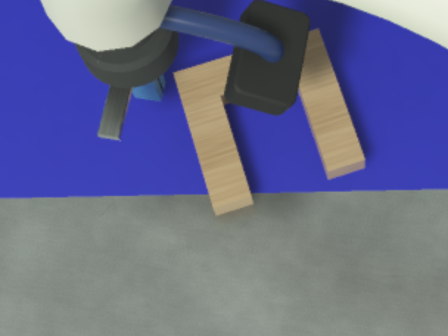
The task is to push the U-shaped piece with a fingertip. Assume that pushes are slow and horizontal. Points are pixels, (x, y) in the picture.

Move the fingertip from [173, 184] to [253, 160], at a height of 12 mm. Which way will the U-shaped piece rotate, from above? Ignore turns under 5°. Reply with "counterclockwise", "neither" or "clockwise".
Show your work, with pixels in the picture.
In the picture, it goes mostly right.
The center of mass is at [265, 110].
The push's line passes below the center of mass.
Pushing right, below the center of mass, turns it counterclockwise.
Answer: counterclockwise
